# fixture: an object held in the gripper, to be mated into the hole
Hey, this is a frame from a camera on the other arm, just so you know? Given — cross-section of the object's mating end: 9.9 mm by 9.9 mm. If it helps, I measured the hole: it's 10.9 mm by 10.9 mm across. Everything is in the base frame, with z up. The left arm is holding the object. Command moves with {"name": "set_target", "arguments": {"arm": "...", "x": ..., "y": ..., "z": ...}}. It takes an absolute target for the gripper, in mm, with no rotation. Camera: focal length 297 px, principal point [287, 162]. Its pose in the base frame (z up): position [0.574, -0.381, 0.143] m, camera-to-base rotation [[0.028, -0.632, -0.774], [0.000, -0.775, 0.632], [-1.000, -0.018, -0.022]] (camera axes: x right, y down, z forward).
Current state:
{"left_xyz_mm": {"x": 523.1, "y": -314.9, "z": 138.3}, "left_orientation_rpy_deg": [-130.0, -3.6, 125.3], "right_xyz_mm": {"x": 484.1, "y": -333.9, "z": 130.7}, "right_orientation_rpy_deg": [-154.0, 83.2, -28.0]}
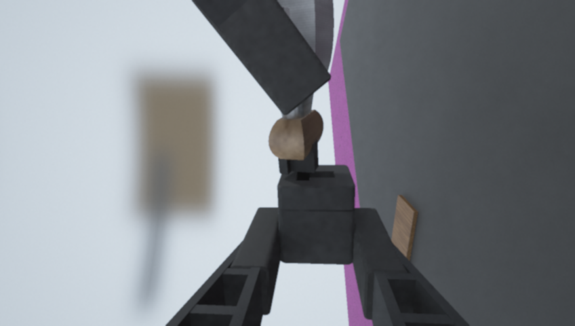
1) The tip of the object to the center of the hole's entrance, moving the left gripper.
{"name": "set_target", "arguments": {"arm": "left", "x": 522.0, "y": -316.0, "z": 133.8}}

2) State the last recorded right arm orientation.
[-154.0, 83.2, -28.0]
